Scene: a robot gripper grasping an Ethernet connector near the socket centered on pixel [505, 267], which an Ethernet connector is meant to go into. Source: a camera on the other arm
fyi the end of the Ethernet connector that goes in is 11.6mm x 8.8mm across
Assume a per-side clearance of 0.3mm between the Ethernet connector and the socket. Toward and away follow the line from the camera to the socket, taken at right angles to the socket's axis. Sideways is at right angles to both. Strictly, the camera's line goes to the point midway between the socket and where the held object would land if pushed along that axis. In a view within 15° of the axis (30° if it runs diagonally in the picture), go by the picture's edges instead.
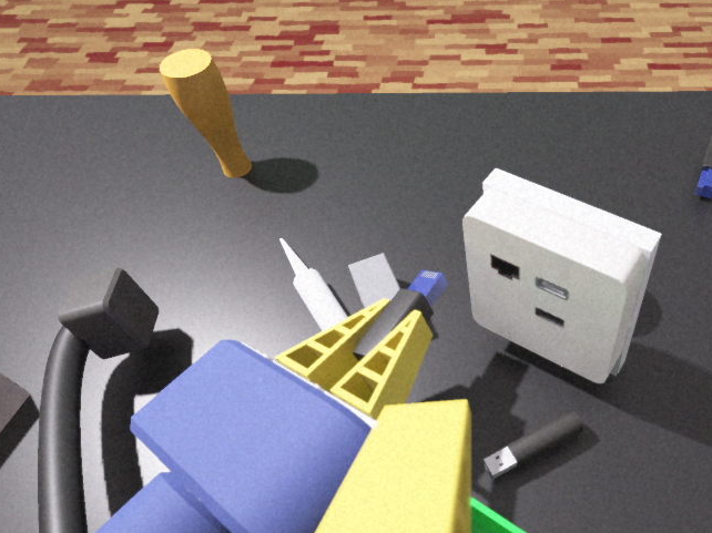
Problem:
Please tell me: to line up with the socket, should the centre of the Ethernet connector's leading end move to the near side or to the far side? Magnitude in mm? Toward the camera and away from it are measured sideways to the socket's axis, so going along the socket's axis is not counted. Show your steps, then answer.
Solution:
Tip at (435, 276), socket at (505, 267)
Gap along the axis ≈ 3.9 mm
Pushed straight in, it lands at (440, 270)
Its miss has a component of 43.2 px to the far side
Scale that way ≈ 1.19 px/mm
Offset = 43.2 / 1.19 = 36.3 mm
=> Near side, 36.3 mm
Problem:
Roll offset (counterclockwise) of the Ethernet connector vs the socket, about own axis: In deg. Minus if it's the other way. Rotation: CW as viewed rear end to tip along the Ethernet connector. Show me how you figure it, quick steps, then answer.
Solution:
Across its tip, its midline runs from (431, 269) to (439, 283)
Matched to the socket, that would run from (434, 270) to (436, 282)
So it's rolled about 19° counterclockwise
=> 19
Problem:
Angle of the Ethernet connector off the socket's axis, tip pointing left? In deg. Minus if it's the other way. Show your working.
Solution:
Tip at (435, 276)
20 mm back along its center line: (411, 309)
If it were straight, that would be at (408, 308)
The difference has a component of 2.6 px right
At about 2.35 px/mm, that's 2.6 / 2.35 = 1.1 mm
Its rear end leans asin(1.1 / 20) = 3° that way, so its tip points left
=> 3
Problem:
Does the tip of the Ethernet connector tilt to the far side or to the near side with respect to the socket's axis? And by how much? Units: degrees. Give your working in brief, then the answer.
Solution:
If it were straight, the Ethernet connector would be seen about 63° from end-on
It's seen about 61° from end-on
Its rear end leans 63 - 61 = 2° to the near side, so its tip points to the far side
=> Far side, 2°
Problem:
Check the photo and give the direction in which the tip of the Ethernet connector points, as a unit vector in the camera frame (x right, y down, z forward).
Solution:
[0.46, -0.72, 0.51]
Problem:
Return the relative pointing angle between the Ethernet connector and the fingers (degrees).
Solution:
9°
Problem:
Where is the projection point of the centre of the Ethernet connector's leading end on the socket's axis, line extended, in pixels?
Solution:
(500, 273)
